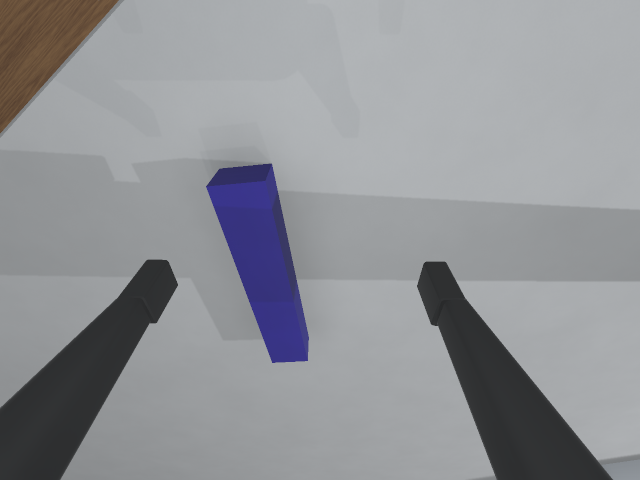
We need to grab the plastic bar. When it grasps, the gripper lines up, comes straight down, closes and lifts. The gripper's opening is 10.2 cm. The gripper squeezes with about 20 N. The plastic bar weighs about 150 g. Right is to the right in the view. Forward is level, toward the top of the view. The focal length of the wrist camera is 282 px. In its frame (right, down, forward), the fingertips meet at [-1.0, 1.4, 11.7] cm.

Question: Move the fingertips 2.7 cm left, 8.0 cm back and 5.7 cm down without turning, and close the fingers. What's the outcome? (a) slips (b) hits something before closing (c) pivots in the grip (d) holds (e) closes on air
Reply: e
